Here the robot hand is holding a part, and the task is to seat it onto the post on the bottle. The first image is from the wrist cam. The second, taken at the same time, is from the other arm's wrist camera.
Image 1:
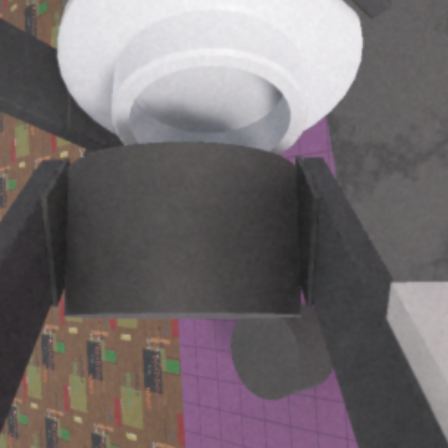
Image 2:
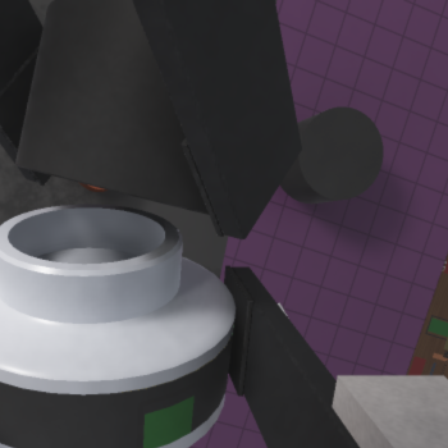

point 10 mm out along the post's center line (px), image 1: (210, 160)
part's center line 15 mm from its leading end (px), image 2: (145, 122)
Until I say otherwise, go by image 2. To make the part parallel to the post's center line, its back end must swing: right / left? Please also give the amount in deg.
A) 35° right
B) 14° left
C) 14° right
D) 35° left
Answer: B
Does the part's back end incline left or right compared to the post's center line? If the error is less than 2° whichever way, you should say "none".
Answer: right
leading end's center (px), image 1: (182, 173)
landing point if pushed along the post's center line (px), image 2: (126, 231)
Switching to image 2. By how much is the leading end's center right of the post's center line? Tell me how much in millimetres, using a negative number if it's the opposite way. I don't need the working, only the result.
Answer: +9.0
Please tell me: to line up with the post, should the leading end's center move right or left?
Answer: left
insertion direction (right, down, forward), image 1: [0.01, -0.86, 0.51]
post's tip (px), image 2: (86, 232)
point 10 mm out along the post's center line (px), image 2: (86, 188)
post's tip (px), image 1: (209, 122)
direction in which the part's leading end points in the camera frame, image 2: [-0.24, 0.95, 0.21]
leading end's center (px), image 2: (127, 193)
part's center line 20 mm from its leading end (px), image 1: (182, 264)
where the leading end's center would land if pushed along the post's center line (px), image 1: (182, 141)
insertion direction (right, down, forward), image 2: [0.00, 0.88, 0.47]
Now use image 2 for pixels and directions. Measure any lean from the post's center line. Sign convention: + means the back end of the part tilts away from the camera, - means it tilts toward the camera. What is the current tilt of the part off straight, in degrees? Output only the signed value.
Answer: +15
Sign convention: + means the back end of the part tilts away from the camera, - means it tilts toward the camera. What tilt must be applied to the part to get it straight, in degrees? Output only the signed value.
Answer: -15
